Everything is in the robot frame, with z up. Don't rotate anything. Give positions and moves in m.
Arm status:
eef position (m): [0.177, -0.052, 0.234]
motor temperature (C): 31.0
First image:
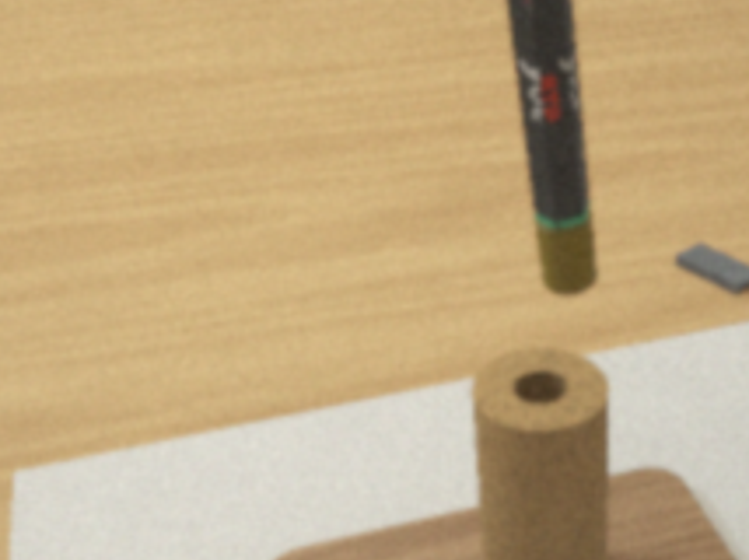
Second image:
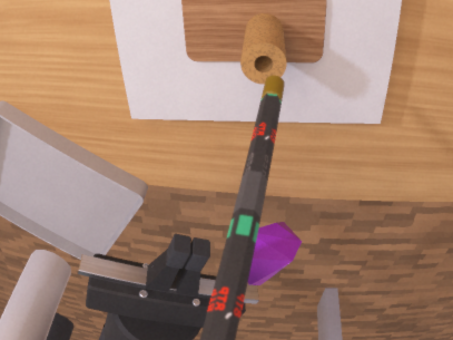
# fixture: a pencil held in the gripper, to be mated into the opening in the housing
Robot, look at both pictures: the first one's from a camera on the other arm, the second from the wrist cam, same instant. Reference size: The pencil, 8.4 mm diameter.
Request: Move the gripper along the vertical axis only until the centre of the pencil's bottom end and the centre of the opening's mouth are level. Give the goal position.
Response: [0.177, -0.052, 0.216]
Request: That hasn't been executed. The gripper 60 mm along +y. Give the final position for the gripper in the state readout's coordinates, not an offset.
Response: [0.177, 0.008, 0.234]
